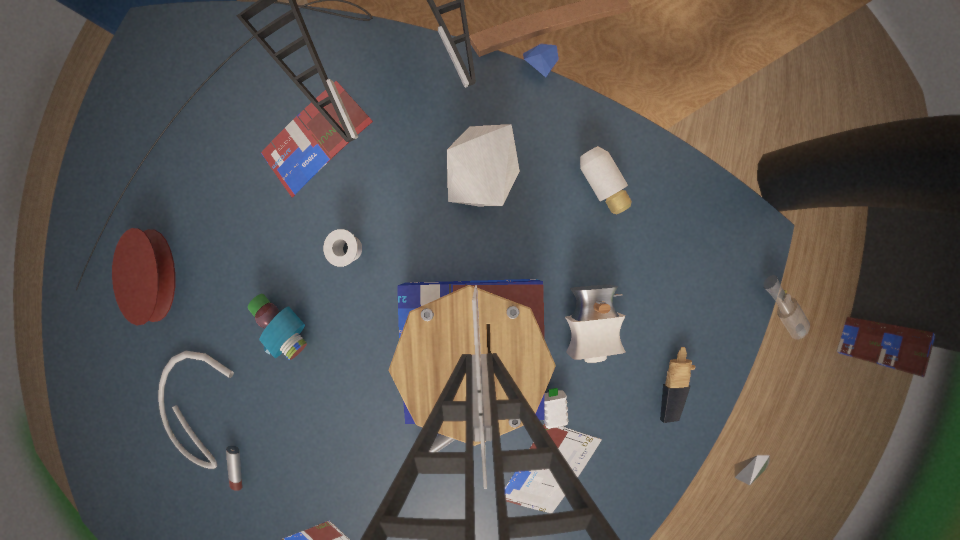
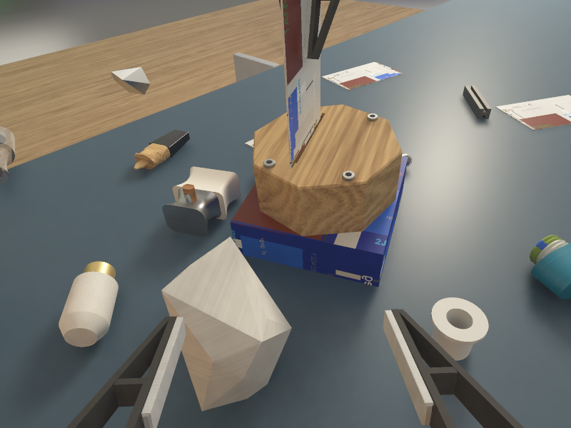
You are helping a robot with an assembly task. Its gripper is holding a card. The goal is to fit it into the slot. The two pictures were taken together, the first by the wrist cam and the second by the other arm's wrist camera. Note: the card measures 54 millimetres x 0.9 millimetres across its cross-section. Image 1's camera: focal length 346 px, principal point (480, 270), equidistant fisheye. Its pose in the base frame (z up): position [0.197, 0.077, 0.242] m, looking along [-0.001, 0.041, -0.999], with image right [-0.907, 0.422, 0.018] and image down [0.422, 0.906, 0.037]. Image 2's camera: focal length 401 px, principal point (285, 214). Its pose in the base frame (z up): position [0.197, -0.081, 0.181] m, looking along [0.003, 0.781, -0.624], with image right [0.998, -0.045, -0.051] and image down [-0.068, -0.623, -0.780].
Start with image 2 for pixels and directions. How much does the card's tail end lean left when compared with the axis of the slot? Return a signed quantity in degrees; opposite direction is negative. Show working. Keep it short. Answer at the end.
Leading end at (306, 141)
50 mm back along its center line: (304, 48)
If it were straight, that would be at (301, 49)
The difference has a component of 2.7 px right
At about 2.16 px/mm, that's 2.7 / 2.16 = 1.2 mm
Its tail end leans asin(1.2 / 50) = 1° that way, so its leading end points left
=> -1

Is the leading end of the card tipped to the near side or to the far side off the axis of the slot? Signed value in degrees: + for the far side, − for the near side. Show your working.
If it were straight, the card would be seen about 57° from end-on
It's seen about 59° from end-on
Its tail end leans 59 - 57 = 2° to the far side, so its leading end points to the near side
=> -2

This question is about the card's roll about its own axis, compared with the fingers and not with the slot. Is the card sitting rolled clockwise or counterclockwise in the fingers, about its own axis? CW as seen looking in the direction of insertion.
Counterclockwise

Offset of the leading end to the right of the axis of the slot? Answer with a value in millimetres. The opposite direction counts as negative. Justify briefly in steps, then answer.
Leading end at (306, 141), slot at (310, 136)
Gap along the axis ≈ 10.2 mm
Pushed straight in, it lands at (307, 157)
Its miss has a component of 3.8 px left
Scale that way ≈ 1.72 px/mm
Offset = 3.8 / 1.72 = 2.2 mm
=> -2.2

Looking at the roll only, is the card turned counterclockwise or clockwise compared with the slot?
Counterclockwise

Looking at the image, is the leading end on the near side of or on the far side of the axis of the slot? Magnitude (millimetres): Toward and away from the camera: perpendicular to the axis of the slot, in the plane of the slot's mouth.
21.5 mm to the near side

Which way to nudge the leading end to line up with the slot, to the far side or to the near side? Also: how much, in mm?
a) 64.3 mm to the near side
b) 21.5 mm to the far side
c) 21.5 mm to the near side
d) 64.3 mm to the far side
b
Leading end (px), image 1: (479, 339)
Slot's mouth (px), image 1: (489, 374)
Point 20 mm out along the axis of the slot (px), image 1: (491, 385)
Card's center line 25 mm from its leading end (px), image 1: (479, 350)
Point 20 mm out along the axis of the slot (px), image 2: (308, 105)
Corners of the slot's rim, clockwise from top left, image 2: (321, 113), (324, 114), (296, 161), (293, 161)
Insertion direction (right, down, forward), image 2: [0.08, 0.73, 0.68]
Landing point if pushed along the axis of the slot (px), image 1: (478, 336)

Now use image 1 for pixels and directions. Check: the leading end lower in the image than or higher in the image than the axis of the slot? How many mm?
20.9 mm higher

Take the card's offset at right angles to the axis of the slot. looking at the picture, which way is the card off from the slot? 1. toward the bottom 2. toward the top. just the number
2
